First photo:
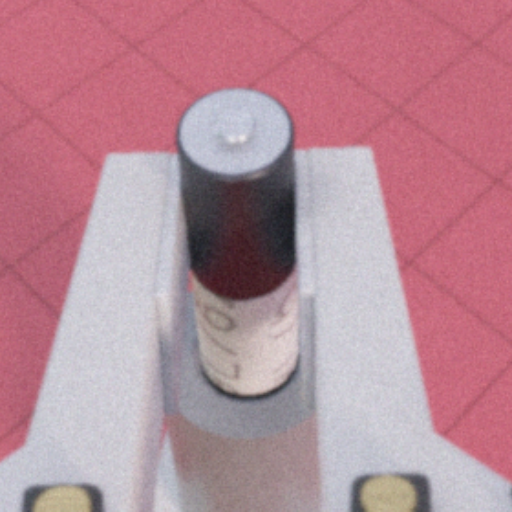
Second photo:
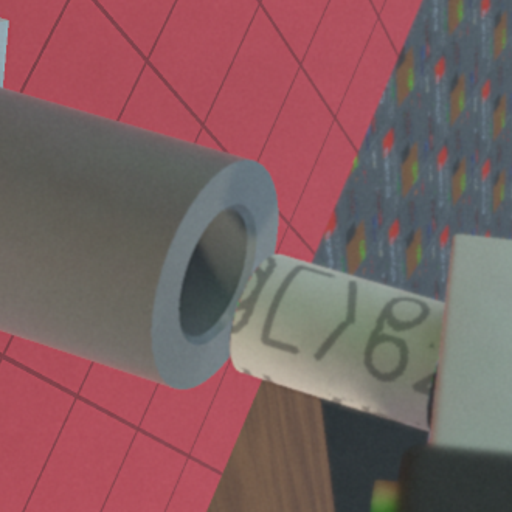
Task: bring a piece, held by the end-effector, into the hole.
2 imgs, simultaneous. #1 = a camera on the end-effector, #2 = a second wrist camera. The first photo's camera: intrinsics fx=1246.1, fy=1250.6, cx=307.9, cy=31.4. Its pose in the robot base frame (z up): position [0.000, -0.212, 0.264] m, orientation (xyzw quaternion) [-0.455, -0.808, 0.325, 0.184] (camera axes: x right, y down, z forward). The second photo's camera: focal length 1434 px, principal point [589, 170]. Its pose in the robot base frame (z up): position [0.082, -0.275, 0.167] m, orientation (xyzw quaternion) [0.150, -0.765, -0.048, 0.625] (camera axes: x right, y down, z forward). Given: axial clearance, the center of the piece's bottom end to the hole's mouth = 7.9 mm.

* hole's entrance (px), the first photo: [249, 350]
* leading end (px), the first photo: [249, 350]
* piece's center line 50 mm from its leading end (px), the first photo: [235, 130]
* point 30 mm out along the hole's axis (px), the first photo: [242, 238]
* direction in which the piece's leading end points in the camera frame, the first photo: [0.00, 0.70, 0.71]
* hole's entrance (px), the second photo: [219, 274]
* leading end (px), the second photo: [258, 312]
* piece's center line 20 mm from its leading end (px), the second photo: [416, 360]
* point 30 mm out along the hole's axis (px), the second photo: [448, 345]
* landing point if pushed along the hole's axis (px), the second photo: [198, 293]
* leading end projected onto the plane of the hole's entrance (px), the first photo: [251, 377]
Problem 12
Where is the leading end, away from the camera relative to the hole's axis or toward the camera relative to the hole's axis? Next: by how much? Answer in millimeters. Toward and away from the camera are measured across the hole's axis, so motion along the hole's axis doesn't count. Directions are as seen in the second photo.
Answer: toward, 4 mm
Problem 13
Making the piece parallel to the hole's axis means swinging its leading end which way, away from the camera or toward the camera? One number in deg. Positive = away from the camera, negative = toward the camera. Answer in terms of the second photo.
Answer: 1
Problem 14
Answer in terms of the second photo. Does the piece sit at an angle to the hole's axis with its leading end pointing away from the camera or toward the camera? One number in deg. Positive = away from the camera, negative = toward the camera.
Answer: -1
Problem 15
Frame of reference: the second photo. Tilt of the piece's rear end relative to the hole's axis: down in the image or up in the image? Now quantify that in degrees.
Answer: 0°
